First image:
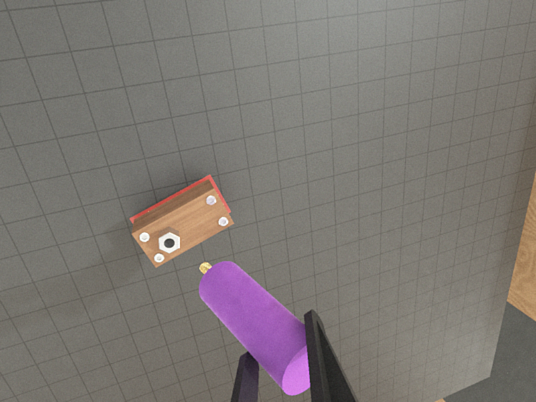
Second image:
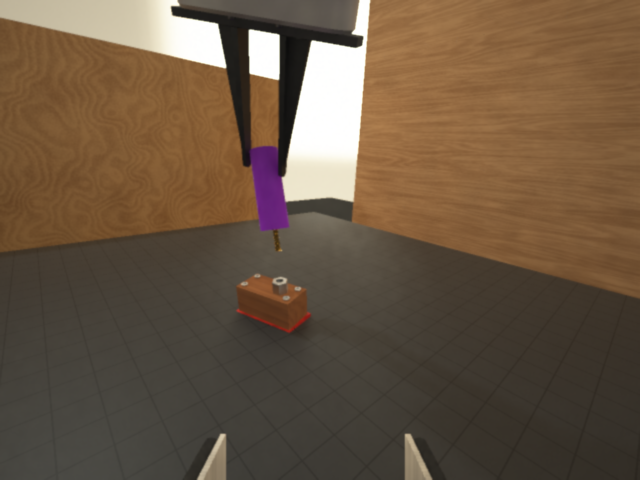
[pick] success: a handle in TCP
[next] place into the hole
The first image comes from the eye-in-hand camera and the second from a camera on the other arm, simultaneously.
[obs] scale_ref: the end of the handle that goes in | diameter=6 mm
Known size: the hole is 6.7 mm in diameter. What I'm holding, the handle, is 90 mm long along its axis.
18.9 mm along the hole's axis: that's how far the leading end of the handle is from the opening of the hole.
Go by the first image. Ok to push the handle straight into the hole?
Not yet. Swing the handle's rear end 19 degrees left and 6 degrees towards the camera, pivoting on its tip. Move the handle 17.5 mm left and 10.5 mm towards the camera. Then slide it straight in.
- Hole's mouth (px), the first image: (169, 243)
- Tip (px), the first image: (204, 266)
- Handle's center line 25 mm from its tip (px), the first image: (225, 287)
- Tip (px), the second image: (278, 251)
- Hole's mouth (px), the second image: (279, 280)
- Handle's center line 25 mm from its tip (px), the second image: (274, 223)
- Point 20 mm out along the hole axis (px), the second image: (278, 259)
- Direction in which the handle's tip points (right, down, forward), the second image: [0.13, 0.99, 0.07]
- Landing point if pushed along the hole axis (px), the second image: (279, 269)
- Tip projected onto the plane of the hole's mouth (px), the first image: (200, 252)

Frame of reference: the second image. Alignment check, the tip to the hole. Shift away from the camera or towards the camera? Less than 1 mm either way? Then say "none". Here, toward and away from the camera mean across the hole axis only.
Towards

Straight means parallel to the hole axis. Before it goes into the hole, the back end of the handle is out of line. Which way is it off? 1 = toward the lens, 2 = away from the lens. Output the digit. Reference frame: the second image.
2
